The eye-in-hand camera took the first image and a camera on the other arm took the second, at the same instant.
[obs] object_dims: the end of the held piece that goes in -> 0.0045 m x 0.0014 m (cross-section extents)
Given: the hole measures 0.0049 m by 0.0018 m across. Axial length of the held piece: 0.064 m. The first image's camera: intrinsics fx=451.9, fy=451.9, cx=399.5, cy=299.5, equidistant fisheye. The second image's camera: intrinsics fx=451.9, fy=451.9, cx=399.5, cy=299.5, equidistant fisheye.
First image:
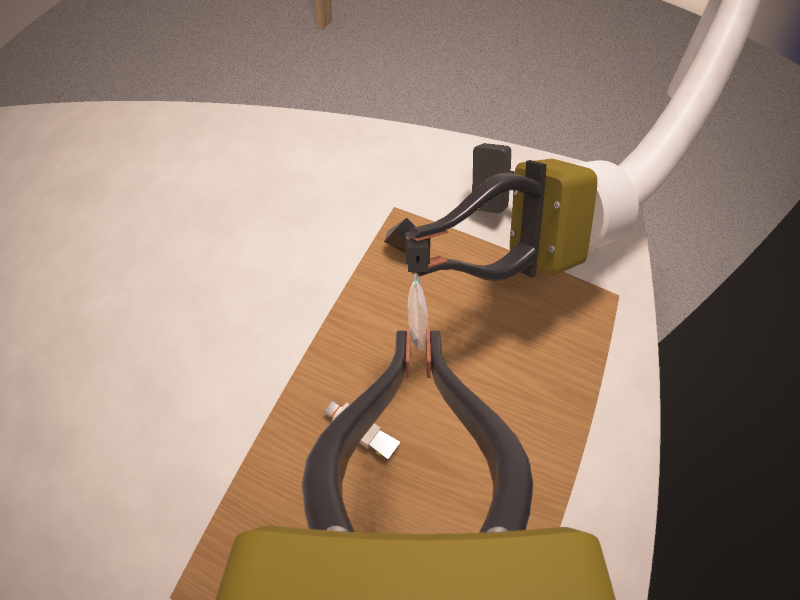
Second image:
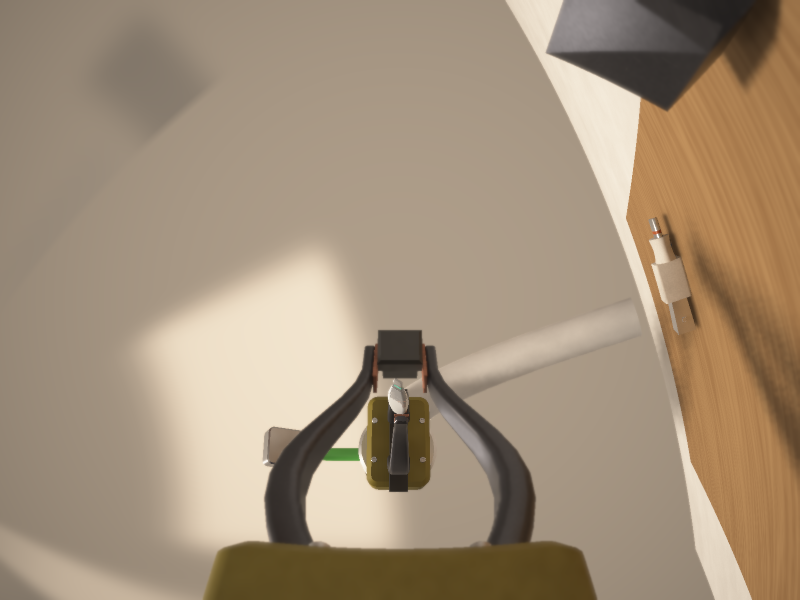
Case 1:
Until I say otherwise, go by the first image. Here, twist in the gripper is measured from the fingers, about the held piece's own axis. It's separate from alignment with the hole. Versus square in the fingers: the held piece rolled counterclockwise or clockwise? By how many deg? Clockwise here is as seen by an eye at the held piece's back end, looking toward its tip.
31.6° counterclockwise
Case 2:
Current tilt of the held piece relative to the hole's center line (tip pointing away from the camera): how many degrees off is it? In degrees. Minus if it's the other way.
0.0
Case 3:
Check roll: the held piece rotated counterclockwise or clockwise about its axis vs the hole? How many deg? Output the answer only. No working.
31.6° counterclockwise
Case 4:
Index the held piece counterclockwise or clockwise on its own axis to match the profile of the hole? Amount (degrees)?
31.6° clockwise
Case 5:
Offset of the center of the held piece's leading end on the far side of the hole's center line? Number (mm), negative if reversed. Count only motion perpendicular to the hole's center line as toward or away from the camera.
-1
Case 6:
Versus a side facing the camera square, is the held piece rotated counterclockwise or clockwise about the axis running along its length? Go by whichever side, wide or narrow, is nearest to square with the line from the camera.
counterclockwise
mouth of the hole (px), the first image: (418, 260)
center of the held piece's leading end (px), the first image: (417, 276)
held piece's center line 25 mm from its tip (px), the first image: (417, 298)
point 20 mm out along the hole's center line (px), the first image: (418, 275)
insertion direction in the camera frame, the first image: [0.03, -0.49, 0.87]
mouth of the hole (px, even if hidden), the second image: (399, 365)
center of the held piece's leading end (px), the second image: (397, 380)
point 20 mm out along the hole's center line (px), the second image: (399, 379)
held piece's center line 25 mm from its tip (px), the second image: (398, 394)
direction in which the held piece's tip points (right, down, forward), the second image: [0.00, -0.47, -0.88]
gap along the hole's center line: 23 mm
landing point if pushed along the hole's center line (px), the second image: (397, 364)
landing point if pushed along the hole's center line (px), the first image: (417, 258)
